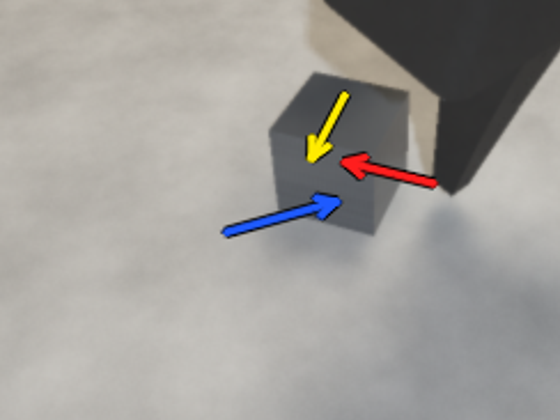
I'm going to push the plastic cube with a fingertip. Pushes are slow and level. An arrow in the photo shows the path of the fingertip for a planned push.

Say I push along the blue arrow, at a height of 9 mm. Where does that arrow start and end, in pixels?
From (226, 232) to (336, 201)

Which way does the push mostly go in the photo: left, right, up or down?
right

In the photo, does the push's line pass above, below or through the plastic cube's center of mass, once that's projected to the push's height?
Below it

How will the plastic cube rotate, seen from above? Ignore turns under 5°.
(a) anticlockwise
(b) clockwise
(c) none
a
